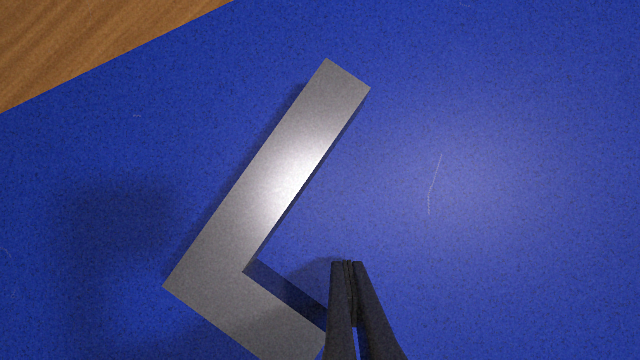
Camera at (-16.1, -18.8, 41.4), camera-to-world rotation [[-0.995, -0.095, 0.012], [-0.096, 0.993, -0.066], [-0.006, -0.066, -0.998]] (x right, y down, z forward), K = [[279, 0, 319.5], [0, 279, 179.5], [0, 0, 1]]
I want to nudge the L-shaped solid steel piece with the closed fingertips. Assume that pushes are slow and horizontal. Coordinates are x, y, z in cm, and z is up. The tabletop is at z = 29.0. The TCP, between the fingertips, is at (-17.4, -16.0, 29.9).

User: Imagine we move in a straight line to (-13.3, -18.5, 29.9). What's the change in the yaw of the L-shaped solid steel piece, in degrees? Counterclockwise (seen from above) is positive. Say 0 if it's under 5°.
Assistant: 0

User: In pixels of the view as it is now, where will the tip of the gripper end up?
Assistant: (251, 200)

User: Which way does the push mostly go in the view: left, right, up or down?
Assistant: left

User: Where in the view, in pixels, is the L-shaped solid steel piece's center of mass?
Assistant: (274, 220)
